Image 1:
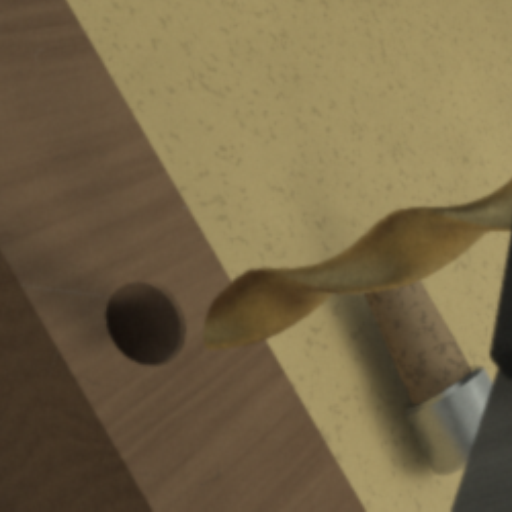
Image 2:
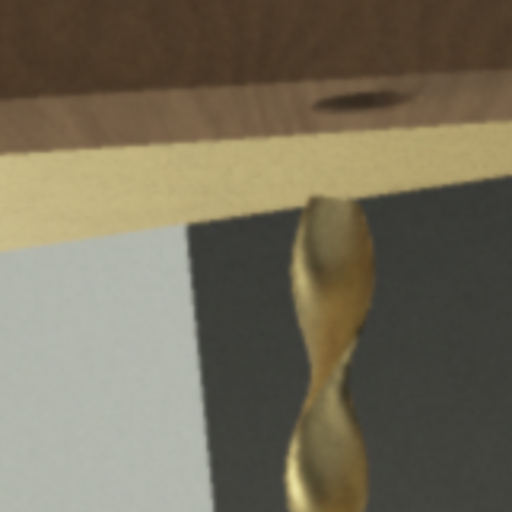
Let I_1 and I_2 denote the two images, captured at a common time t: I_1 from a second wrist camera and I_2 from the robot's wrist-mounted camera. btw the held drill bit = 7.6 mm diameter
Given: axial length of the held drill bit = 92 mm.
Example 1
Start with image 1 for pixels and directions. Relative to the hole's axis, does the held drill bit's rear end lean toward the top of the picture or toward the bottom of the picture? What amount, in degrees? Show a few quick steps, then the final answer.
Leading end at [218, 319]
30 mm back along its center line: [452, 227]
If it were straight, that would be at [435, 194]
The difference has a component of 37.0 px toward the bottom of the picture
At about 9.88 px/mm, that's 37.0 / 9.88 = 3.7 mm
Its rear end leans asin(3.7 / 30) = 7° that way, so its leading end points toward the top of the picture
Answer: 7 degrees down
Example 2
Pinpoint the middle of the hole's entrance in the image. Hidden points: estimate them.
[147, 321]
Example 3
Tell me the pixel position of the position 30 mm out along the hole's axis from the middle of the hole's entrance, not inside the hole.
[353, 199]
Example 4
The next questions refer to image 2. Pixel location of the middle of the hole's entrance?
[368, 103]
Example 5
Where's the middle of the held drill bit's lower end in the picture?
[335, 201]
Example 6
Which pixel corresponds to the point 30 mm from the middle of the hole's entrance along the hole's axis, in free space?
[399, 429]
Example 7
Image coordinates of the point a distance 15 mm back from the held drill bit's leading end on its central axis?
[330, 366]
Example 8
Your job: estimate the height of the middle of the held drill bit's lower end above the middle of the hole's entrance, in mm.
8.8
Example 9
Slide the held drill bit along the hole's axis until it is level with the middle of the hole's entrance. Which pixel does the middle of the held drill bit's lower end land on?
[326, 104]
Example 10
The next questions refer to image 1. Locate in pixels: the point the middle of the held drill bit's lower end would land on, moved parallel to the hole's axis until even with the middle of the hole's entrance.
[160, 353]
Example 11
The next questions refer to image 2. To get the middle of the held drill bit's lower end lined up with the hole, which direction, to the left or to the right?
Right
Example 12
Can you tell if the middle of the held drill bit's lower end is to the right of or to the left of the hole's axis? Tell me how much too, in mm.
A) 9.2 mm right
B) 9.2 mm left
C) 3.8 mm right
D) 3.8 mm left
D
